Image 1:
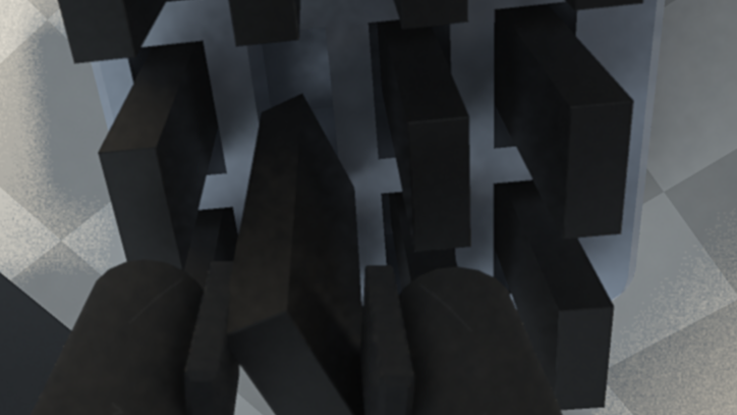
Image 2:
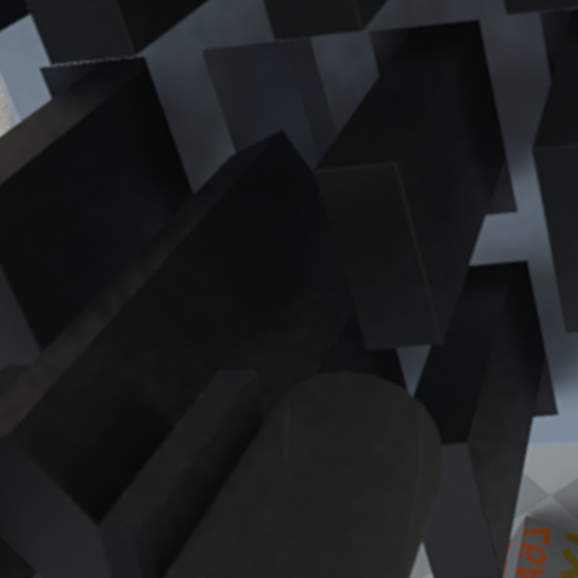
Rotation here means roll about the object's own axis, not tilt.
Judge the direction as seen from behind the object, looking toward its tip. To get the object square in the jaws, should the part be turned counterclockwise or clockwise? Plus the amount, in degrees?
clockwise, 28°
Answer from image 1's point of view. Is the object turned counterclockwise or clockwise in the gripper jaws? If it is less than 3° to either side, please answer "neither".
counterclockwise
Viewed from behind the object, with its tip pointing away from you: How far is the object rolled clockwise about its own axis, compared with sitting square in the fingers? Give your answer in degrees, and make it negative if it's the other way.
-28
